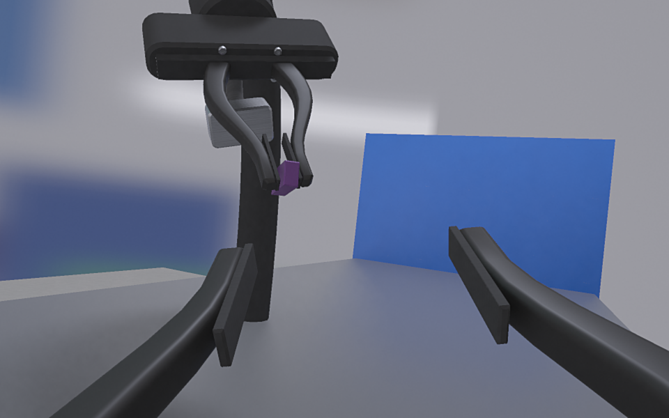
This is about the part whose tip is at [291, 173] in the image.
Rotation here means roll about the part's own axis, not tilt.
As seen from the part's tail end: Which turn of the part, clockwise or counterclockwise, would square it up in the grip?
clockwise

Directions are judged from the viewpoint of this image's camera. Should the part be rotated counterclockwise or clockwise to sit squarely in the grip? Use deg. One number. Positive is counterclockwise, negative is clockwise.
12

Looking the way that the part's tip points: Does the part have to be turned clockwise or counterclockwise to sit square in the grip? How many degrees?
clockwise, 12 deg

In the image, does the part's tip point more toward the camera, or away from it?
toward
